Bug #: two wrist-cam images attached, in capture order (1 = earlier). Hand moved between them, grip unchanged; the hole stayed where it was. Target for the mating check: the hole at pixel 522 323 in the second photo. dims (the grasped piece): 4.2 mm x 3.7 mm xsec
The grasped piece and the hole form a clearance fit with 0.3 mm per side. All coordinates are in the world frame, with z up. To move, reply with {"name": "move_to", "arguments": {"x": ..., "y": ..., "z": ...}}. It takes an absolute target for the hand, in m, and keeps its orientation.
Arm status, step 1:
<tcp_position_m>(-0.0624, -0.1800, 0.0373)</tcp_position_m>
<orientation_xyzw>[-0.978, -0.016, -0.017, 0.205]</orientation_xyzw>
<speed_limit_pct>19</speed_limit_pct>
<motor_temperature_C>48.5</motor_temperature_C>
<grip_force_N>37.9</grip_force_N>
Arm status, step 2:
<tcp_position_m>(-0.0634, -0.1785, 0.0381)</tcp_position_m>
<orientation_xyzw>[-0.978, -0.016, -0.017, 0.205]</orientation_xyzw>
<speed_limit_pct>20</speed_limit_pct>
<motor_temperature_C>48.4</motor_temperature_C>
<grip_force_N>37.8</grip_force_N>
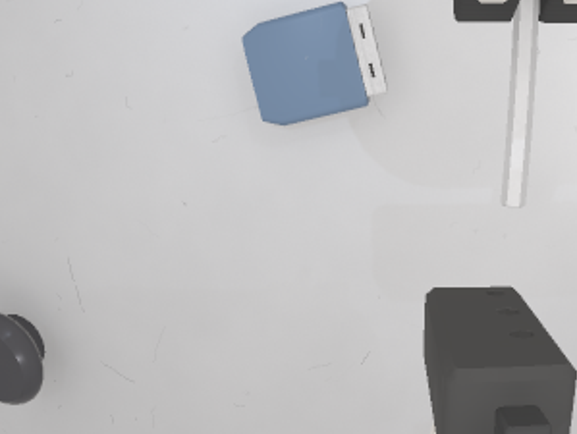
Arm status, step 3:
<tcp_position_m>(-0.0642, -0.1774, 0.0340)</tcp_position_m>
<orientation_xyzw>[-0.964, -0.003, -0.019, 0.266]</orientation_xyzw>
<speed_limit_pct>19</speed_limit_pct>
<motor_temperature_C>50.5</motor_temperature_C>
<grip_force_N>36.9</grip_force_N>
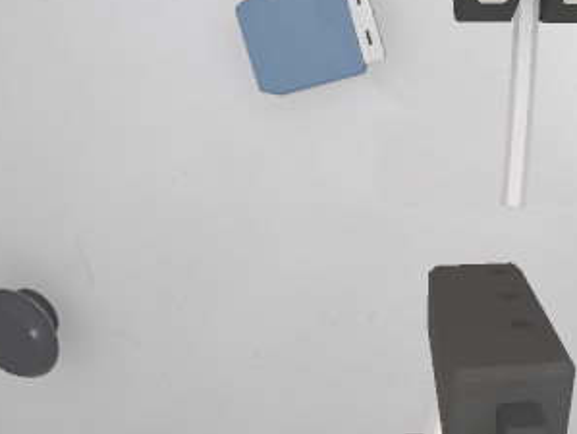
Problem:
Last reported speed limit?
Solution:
19%
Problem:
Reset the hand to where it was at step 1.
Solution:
{"name": "move_to", "arguments": {"x": -0.0624, "y": -0.1800, "z": 0.0373}}
